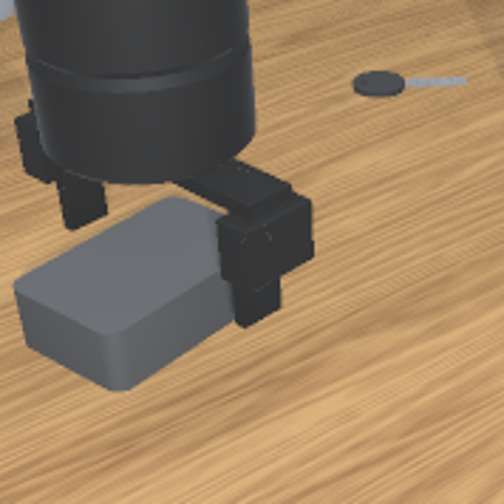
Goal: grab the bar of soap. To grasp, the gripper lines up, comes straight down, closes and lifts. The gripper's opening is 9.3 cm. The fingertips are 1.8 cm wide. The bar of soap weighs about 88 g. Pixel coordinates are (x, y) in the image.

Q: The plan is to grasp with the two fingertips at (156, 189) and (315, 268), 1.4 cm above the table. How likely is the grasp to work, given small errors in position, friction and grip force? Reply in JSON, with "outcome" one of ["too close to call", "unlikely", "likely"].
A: {"outcome": "unlikely"}
